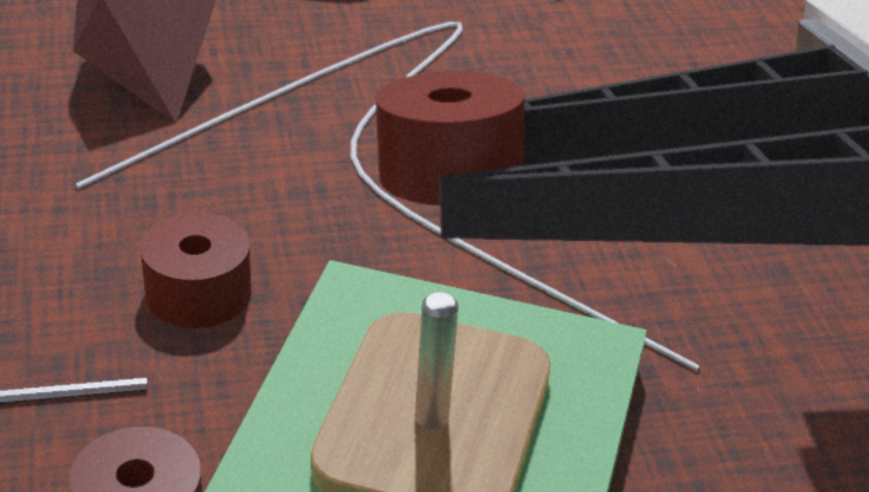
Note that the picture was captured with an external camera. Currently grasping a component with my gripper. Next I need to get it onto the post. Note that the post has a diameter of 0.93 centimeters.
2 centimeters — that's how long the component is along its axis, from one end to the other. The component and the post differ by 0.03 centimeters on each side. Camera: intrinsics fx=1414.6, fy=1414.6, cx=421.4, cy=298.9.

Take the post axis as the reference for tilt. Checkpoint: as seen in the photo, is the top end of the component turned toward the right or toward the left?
left
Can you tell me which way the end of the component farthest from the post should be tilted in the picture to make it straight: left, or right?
Right
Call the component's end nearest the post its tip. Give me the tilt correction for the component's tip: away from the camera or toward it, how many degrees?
Away from the camera, 13°
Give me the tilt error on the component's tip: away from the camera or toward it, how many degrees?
Toward the camera, 13°
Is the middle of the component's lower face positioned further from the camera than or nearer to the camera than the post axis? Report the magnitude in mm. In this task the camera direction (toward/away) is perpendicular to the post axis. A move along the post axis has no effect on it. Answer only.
nearer, 0.7 mm
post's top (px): (440, 301)
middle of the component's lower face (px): (451, 177)
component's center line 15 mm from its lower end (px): (450, 115)
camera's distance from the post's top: 35.0 cm
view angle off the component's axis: 67°
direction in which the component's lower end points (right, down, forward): [0.03, 0.88, 0.47]
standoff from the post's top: 38.5 mm
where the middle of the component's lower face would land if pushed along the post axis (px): (441, 303)
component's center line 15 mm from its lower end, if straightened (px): (455, 122)
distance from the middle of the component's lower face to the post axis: 0.7 mm
